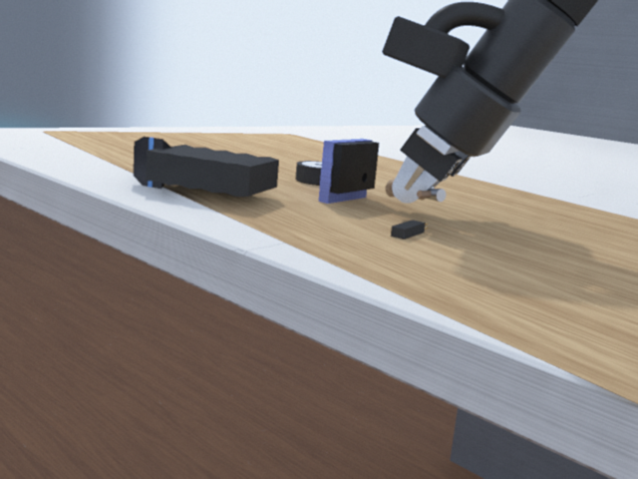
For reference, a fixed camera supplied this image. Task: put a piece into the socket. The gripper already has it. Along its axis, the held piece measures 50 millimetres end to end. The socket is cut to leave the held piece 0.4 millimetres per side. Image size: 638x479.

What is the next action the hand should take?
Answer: Tilt the piece's rear end 2.6° toward the bottom of the picture and 17.1° to the far side, pivoting on its tip. Shift the piece 3 mm toward the top of the picture and 1 mm to the near side. Then slide it straight in.
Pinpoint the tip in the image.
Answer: x=387, y=187
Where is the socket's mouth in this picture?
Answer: x=364, y=177
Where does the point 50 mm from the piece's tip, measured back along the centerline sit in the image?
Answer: x=440, y=195
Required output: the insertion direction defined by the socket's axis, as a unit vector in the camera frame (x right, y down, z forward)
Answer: [-0.78, -0.22, 0.59]
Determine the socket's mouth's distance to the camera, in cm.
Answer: 50.4 cm
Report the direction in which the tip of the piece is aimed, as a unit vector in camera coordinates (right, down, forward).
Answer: [-0.58, -0.15, 0.80]
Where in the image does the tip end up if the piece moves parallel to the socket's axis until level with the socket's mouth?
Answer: x=364, y=182
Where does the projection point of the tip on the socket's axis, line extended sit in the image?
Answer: x=388, y=182
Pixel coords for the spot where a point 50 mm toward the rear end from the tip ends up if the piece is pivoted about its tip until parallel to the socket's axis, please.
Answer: x=454, y=201
